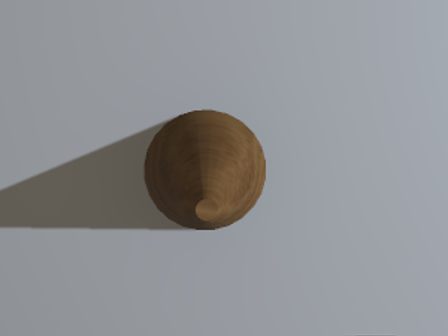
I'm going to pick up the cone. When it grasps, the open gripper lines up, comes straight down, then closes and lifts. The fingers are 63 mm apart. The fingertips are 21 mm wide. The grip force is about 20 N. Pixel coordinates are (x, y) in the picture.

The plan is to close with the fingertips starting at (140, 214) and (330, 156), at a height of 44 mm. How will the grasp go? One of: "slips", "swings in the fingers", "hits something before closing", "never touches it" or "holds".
holds
